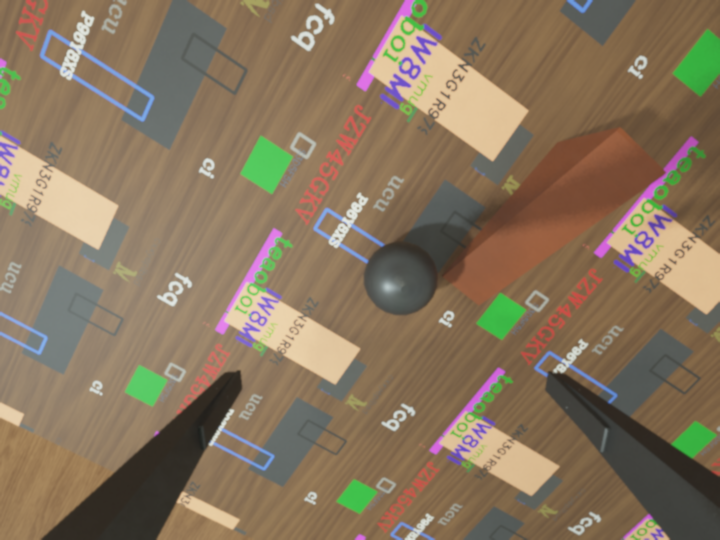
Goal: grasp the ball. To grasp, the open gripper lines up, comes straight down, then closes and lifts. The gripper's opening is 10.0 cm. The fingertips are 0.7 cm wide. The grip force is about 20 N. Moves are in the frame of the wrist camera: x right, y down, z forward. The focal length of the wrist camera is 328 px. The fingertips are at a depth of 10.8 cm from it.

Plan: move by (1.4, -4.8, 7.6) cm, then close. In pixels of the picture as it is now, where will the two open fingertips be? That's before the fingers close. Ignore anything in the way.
(315, 248) and (493, 248)

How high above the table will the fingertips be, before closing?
2.9 cm

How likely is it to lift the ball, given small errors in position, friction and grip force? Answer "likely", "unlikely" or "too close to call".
unlikely

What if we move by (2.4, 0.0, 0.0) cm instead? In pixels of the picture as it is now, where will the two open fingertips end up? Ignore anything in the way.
(314, 379) and (619, 380)

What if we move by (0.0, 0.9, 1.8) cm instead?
(259, 386) and (518, 387)

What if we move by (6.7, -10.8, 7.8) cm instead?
(408, 144) and (586, 143)

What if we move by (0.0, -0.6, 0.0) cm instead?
(242, 360) and (545, 361)
